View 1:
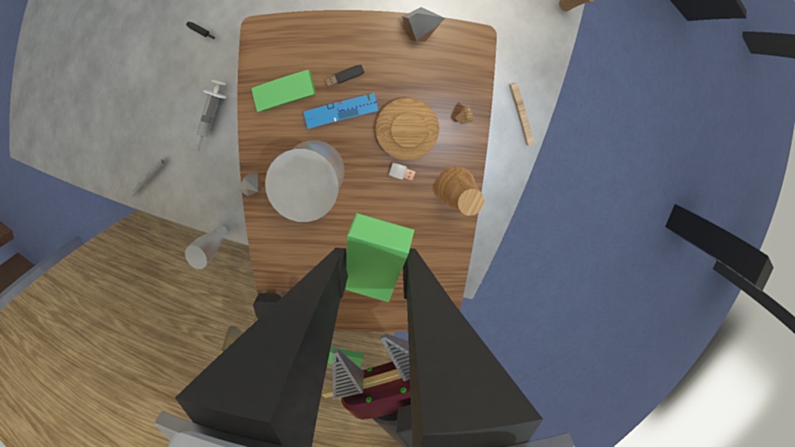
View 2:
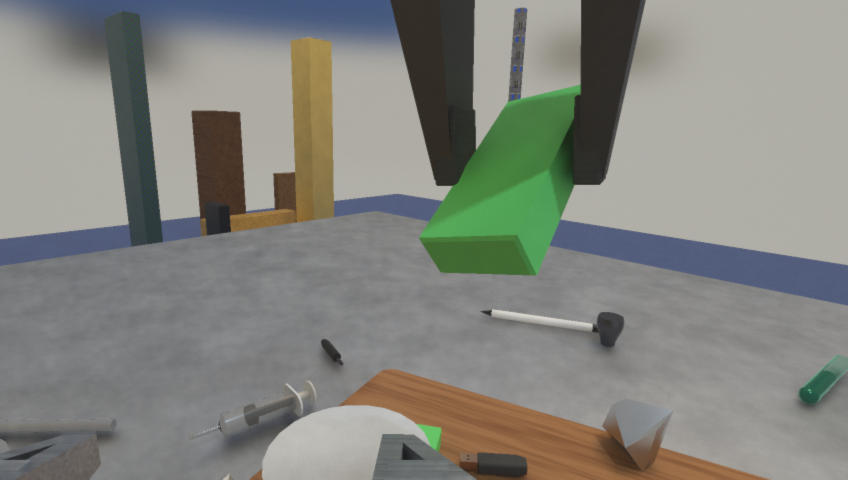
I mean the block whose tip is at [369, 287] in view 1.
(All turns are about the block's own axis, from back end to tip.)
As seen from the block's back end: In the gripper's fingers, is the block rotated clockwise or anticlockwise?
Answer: clockwise
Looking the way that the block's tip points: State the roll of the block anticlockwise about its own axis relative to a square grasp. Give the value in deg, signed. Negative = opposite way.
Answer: -13.3
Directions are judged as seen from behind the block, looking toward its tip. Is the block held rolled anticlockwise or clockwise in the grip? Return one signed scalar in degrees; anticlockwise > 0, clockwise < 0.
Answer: -13.3
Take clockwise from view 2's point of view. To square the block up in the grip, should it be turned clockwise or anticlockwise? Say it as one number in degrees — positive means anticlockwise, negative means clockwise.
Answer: -13.3
